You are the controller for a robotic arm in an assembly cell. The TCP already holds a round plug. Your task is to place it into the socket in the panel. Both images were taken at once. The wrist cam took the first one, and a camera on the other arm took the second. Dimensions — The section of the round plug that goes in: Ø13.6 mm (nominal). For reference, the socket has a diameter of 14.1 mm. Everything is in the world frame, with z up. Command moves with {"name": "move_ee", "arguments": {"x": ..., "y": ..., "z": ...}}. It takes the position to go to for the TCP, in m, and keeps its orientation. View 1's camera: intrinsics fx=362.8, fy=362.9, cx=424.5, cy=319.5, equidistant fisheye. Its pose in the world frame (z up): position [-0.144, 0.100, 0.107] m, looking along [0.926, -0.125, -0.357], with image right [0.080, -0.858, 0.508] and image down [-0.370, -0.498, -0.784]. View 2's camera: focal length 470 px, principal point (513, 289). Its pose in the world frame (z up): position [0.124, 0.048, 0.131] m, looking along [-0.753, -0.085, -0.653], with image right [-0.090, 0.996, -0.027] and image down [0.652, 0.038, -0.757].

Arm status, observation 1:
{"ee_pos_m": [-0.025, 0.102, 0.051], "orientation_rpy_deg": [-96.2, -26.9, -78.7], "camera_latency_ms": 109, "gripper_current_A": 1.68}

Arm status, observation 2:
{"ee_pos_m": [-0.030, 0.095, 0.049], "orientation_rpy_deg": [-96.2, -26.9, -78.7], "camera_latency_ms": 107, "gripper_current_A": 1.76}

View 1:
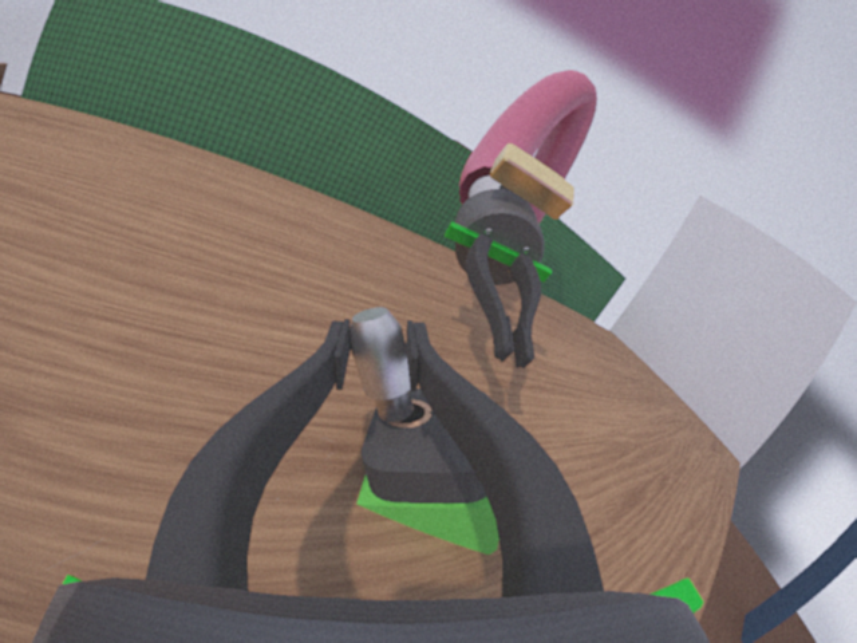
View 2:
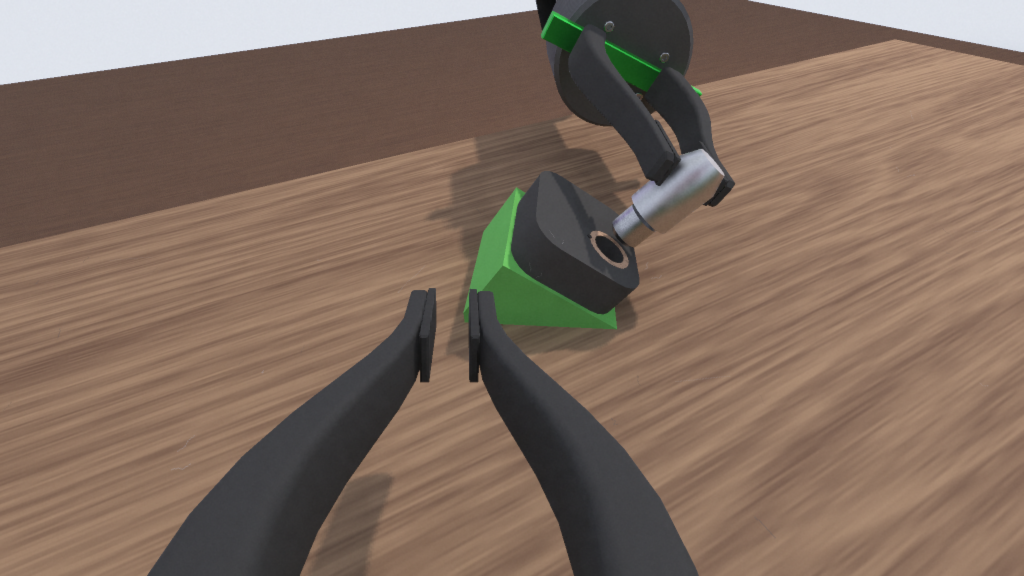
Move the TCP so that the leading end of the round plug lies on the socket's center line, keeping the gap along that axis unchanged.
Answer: {"name": "move_ee", "arguments": {"x": -0.023, "y": 0.093, "z": 0.051}}

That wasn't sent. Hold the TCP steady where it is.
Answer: {"name": "move_ee", "arguments": {"x": -0.030, "y": 0.095, "z": 0.049}}
